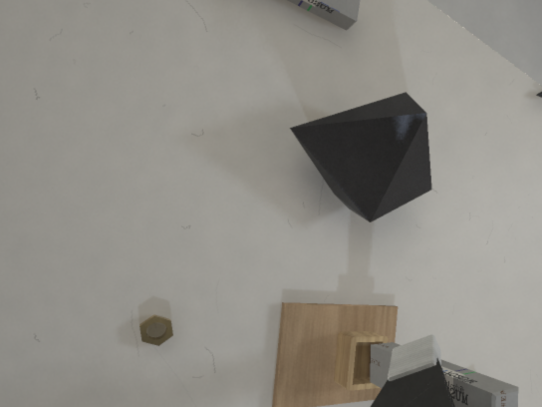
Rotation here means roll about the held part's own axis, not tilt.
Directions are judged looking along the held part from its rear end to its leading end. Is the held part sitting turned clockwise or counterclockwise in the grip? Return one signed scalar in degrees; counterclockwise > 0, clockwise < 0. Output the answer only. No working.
-27
